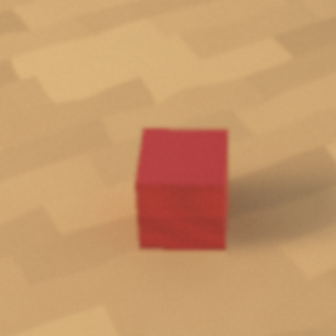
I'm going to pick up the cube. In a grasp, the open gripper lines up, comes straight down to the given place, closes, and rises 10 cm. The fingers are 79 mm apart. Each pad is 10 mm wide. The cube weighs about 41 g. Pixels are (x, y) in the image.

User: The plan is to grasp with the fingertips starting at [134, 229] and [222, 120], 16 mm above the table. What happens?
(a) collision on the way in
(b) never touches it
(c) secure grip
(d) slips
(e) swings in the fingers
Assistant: c
